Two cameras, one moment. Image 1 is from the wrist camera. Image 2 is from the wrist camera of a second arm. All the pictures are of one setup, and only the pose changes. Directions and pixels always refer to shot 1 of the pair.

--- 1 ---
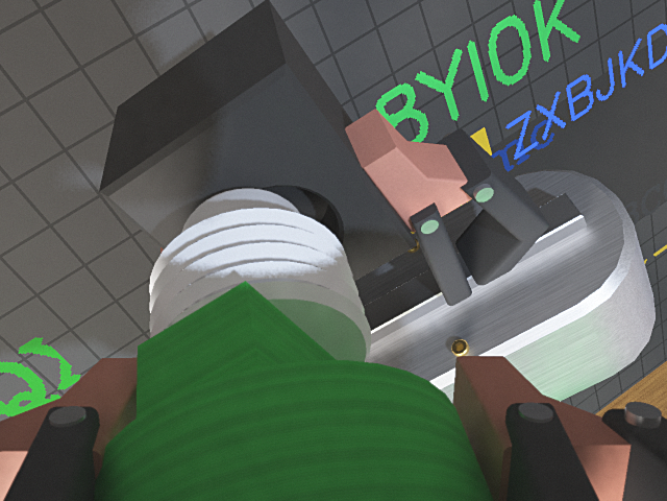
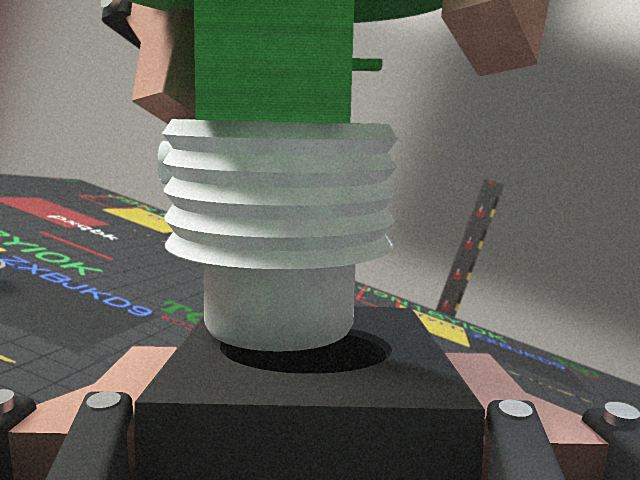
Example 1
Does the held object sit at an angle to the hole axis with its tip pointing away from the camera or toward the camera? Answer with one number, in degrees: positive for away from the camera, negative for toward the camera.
-4
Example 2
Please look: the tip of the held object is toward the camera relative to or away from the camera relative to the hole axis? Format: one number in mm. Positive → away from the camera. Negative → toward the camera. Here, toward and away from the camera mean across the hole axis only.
-3.9
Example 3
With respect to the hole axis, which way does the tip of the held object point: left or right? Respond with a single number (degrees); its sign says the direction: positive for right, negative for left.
-2
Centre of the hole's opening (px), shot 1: (280, 239)
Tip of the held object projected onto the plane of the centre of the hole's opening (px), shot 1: (243, 231)
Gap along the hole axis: 1.7 mm

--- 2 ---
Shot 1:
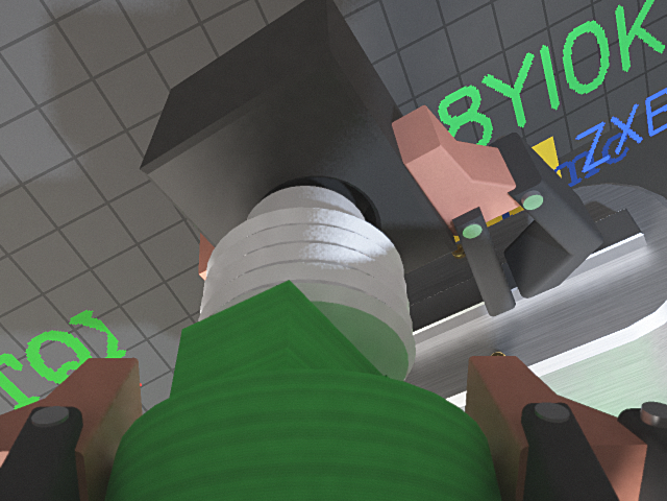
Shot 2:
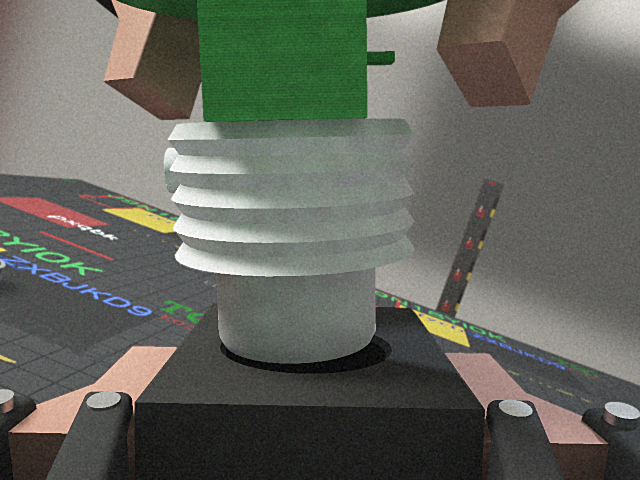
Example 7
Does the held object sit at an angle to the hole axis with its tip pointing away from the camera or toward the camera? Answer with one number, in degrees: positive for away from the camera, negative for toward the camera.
-5
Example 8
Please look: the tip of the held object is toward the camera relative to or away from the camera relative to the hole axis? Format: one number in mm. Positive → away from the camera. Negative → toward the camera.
-0.8
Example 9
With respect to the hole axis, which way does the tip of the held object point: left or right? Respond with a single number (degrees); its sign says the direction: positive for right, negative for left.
0
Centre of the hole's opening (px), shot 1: (316, 231)
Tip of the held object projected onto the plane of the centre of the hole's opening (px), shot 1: (305, 228)
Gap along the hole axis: 1.2 mm

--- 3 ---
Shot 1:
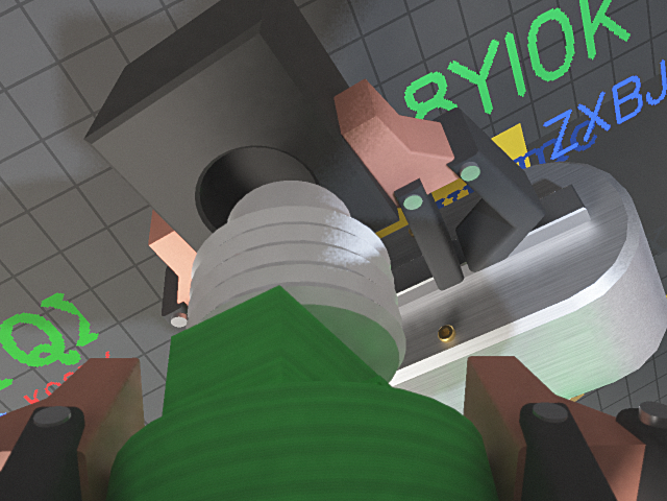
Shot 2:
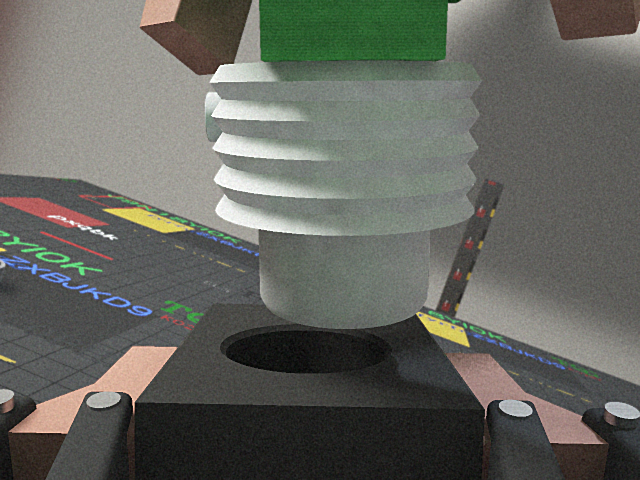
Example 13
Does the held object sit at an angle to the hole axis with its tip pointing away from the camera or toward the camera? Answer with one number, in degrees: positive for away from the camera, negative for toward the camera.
-7
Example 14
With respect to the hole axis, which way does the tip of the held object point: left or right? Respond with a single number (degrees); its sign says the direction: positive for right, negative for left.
-4
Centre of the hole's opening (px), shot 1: (259, 202)
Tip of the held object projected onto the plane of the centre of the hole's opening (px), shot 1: (290, 202)
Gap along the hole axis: 9.3 mm
